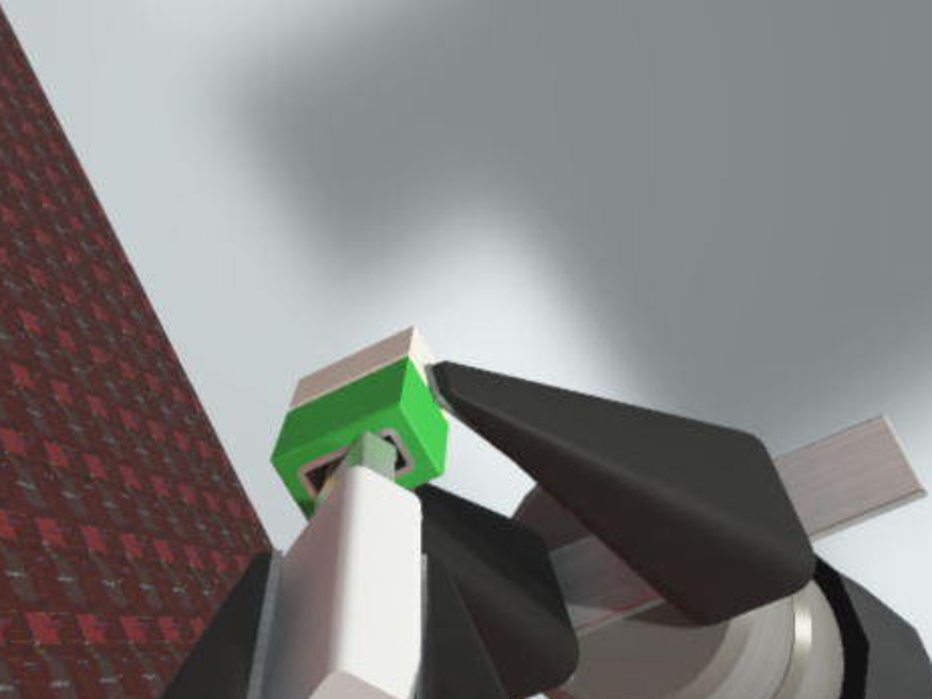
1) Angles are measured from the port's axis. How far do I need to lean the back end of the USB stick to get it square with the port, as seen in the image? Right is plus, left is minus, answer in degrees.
-5°
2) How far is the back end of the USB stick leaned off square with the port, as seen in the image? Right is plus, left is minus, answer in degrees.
5°
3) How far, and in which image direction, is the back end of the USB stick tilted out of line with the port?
5° to the right
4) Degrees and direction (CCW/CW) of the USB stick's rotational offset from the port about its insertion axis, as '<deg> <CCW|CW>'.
28 CCW
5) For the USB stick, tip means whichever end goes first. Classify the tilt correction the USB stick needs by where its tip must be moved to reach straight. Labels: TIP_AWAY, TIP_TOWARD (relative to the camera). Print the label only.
TIP_AWAY
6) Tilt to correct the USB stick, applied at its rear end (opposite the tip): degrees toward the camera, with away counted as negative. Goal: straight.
2°
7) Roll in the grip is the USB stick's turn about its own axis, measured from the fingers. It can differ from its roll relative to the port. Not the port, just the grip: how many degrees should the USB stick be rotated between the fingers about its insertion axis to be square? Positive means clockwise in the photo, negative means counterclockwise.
-31°
